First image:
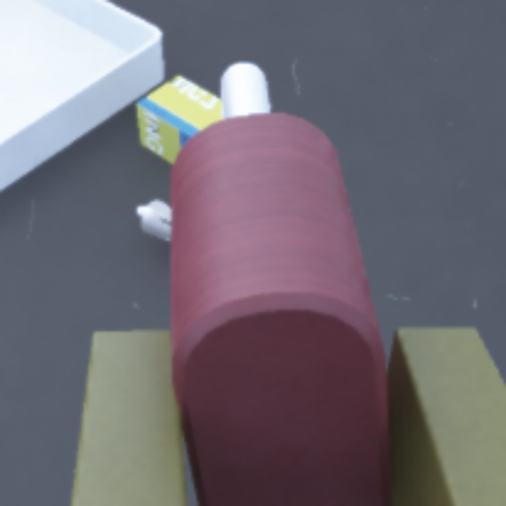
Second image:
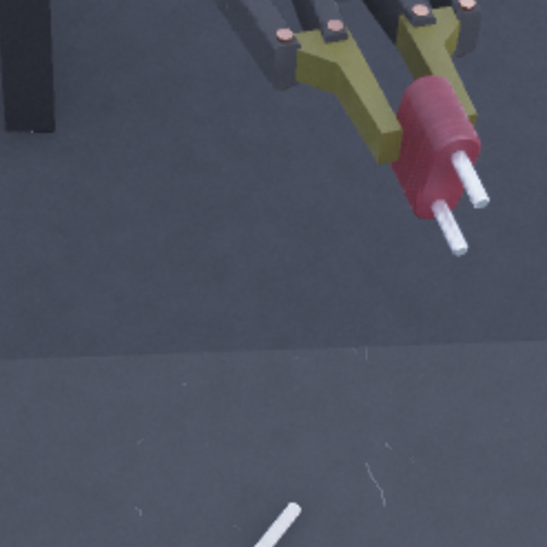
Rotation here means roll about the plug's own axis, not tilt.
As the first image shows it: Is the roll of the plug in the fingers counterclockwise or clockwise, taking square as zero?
counterclockwise
